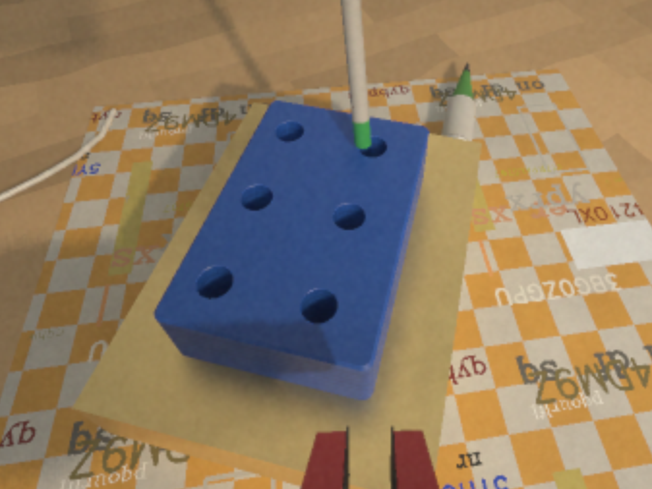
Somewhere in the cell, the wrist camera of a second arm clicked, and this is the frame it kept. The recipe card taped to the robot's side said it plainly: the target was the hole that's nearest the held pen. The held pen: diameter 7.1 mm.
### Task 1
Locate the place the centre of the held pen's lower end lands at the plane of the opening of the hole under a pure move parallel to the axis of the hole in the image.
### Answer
(363, 148)
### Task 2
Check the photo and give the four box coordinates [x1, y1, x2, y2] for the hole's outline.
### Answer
[358, 136, 386, 157]
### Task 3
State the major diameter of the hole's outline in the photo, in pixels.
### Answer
29 px
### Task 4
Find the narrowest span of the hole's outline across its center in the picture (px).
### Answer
21 px
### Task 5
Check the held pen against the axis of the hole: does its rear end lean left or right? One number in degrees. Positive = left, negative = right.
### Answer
4
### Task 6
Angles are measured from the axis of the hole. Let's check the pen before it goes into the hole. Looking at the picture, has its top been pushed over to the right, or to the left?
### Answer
Left
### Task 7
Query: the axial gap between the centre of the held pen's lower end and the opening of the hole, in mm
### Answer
1.8 mm
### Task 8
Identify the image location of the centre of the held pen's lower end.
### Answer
(363, 145)
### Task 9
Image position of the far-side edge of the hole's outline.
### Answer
(372, 136)
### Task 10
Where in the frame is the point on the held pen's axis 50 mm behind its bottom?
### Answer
(353, 33)
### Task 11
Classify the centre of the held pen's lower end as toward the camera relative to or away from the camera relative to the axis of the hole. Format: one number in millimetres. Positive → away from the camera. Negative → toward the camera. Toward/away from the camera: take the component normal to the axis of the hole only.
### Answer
-1.2
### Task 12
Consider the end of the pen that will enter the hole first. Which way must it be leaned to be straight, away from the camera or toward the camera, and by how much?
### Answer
Away from the camera, 13°
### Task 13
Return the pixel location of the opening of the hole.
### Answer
(372, 146)
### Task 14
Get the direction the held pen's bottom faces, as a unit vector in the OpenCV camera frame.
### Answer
[0.05, 0.81, 0.59]
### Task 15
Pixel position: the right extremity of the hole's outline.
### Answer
(386, 146)
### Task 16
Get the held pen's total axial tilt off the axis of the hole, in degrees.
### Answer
13 degrees
